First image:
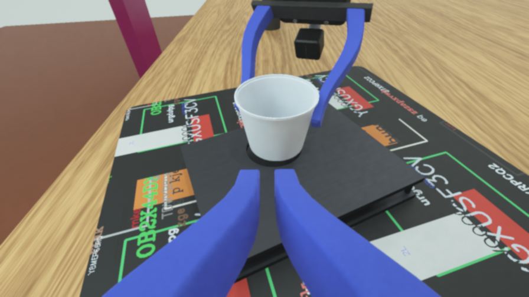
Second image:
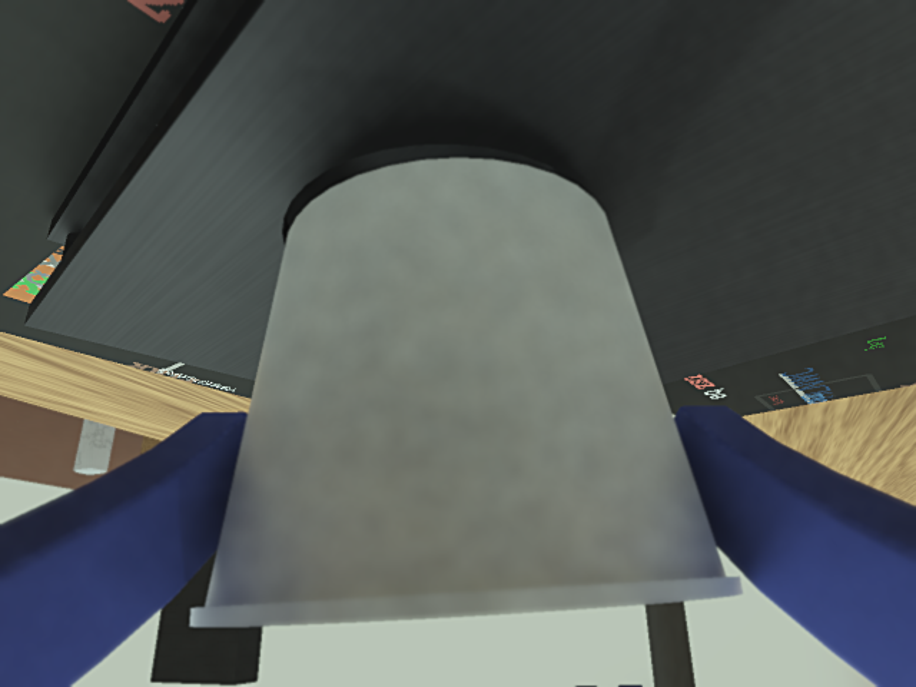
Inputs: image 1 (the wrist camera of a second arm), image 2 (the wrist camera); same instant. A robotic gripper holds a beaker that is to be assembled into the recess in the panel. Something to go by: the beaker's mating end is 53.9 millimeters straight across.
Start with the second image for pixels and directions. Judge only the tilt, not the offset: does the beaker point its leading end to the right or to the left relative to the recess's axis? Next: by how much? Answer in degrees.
Left, 2°
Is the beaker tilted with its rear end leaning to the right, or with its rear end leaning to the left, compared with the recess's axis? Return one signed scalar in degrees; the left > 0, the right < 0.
-2
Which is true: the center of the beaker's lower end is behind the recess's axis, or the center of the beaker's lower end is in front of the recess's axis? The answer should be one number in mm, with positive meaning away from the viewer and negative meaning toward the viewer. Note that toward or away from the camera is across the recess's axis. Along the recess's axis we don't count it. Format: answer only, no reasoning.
-4
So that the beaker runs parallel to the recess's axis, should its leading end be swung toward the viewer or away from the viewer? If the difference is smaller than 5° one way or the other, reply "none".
none
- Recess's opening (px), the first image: [273, 147]
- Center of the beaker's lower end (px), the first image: [276, 142]
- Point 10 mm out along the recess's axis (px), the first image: [273, 139]
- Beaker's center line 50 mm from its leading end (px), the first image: [276, 99]
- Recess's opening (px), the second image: [444, 250]
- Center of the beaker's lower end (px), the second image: [449, 258]
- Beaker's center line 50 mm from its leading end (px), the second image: [466, 565]
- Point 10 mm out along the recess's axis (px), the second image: [444, 300]
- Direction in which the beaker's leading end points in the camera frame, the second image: [-0.05, -0.94, 0.34]
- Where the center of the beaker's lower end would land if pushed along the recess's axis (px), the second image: [449, 238]
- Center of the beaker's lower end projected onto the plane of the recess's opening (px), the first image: [276, 145]
